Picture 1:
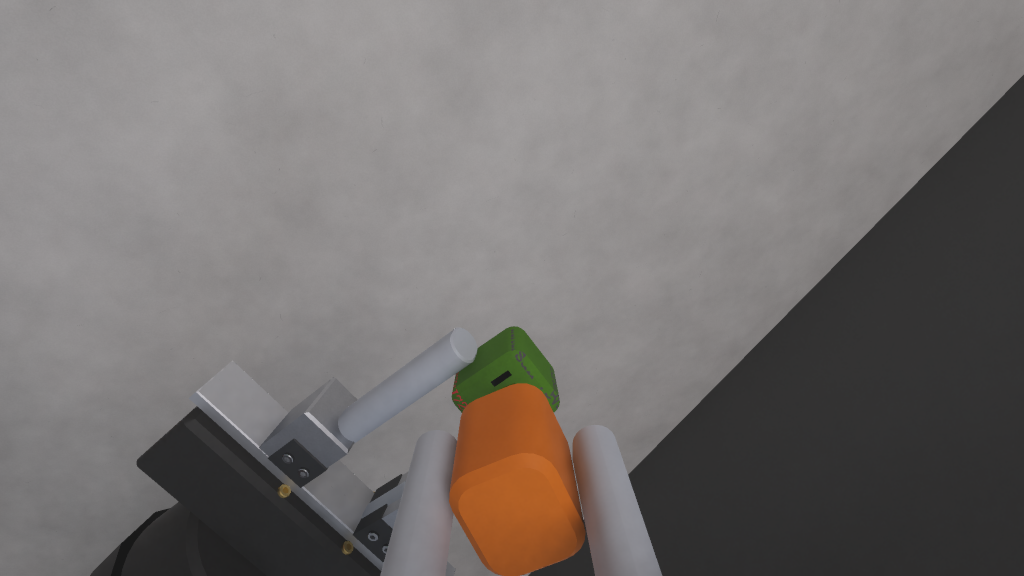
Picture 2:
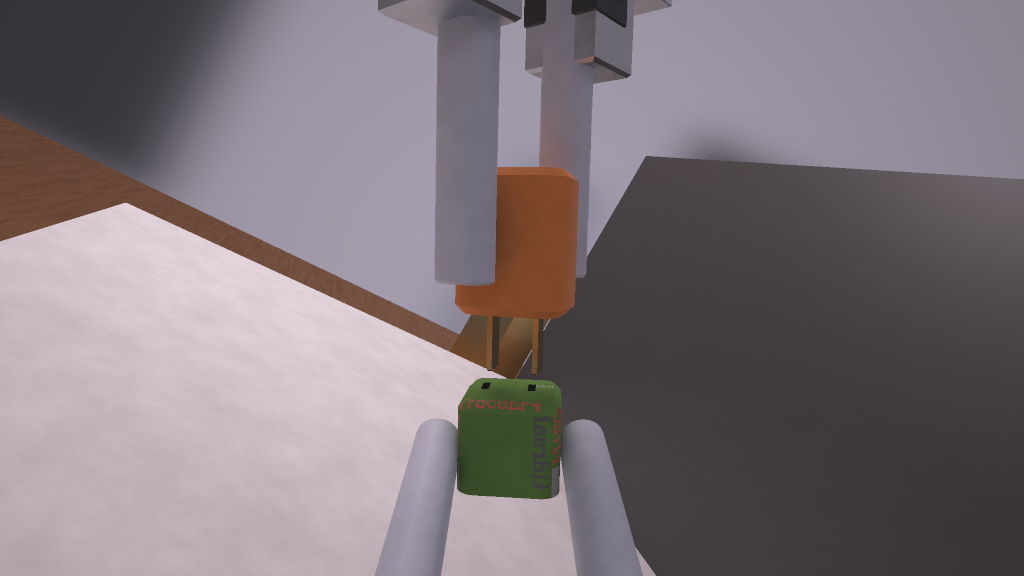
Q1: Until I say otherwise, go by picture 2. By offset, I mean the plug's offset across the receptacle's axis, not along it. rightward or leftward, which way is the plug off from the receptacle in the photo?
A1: rightward
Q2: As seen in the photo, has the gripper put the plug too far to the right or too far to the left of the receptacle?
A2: It has put it too far to the right.
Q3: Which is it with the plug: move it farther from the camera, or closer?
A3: Move it farther from the camera, 1 mm.
